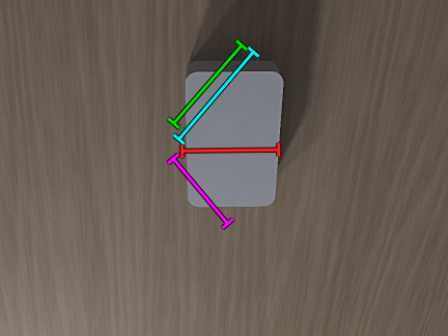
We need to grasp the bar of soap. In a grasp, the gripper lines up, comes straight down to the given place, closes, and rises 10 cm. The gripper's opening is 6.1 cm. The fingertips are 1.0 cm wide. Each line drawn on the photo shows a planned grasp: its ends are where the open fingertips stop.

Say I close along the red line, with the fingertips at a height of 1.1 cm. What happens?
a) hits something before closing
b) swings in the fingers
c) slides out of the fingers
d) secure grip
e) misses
d
